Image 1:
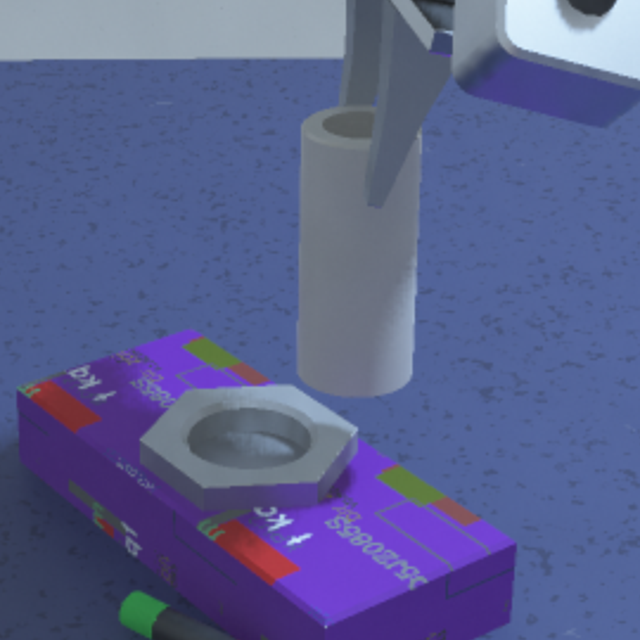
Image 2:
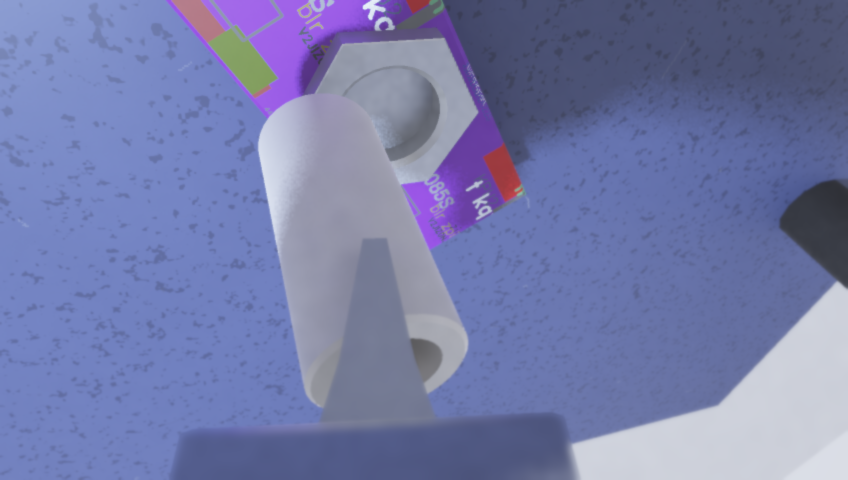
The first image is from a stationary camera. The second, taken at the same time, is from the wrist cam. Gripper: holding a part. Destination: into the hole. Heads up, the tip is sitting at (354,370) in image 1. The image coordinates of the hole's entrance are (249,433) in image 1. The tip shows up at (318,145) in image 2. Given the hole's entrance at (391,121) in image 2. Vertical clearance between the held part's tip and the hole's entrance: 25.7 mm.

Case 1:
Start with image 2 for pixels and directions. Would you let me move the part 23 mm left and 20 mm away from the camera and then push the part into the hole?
Not yet. That move goes the wrong way. Move the part 23 mm right and 20 mm away from the camera. Then push it straight in.
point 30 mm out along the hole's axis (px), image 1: (250,343)
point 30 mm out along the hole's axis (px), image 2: (417,174)
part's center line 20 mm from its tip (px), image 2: (333,190)
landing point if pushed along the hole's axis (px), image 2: (303,98)
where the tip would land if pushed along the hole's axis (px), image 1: (351,447)
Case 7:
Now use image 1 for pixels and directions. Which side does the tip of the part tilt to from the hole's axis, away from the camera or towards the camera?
towards
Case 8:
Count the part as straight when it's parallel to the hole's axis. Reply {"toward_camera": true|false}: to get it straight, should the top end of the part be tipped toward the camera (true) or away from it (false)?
{"toward_camera": true}
